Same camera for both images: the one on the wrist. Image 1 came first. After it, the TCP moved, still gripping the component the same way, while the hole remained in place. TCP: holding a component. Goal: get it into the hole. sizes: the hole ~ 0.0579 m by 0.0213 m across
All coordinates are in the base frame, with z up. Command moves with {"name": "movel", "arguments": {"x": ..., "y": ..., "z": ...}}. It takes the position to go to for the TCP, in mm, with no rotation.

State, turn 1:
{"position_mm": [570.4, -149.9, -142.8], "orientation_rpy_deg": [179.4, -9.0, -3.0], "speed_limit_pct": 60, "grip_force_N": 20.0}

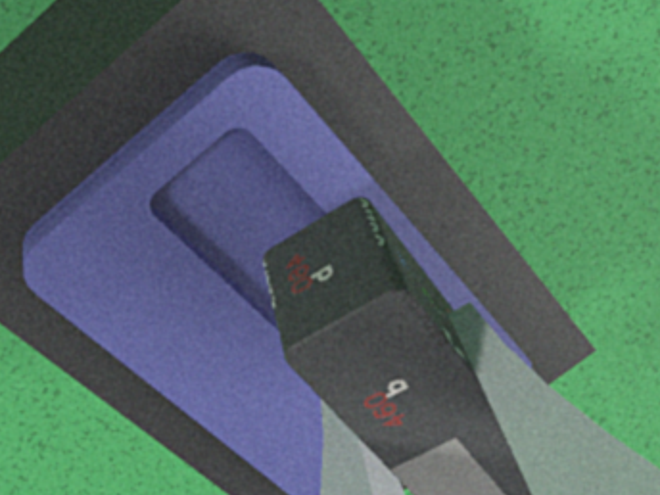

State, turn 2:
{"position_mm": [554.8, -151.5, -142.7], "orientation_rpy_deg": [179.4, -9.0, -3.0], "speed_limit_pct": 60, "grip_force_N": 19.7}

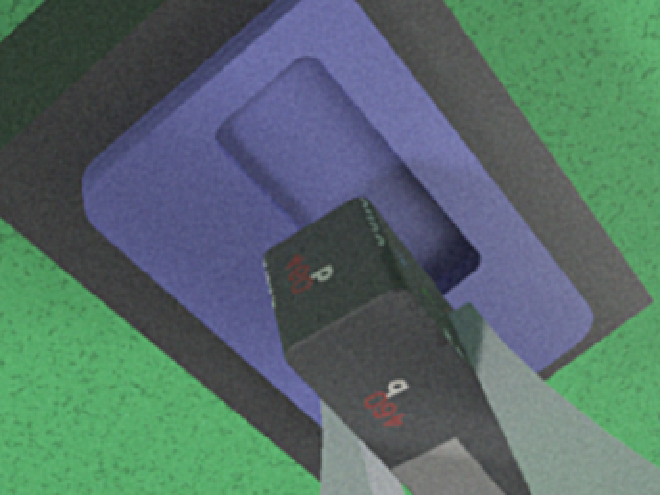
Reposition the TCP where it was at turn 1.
{"name": "movel", "arguments": {"x": 570.4, "y": -149.9, "z": -142.8}}
